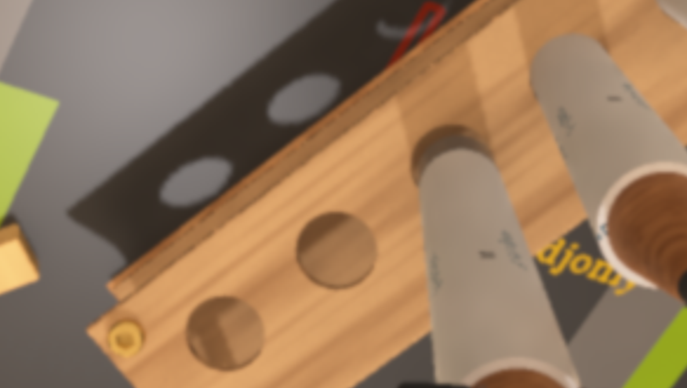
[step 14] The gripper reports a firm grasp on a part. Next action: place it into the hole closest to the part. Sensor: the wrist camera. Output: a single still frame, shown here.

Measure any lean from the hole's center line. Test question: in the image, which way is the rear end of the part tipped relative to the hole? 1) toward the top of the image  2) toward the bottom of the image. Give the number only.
1
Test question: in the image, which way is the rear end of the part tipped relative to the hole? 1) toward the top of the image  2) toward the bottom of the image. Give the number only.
1
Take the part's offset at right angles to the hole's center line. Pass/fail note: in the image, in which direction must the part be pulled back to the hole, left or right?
Left
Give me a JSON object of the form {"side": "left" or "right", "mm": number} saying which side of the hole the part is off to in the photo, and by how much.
{"side": "right", "mm": 0.9}
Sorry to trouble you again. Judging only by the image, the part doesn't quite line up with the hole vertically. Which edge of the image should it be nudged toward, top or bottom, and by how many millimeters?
Top, 1.2 mm
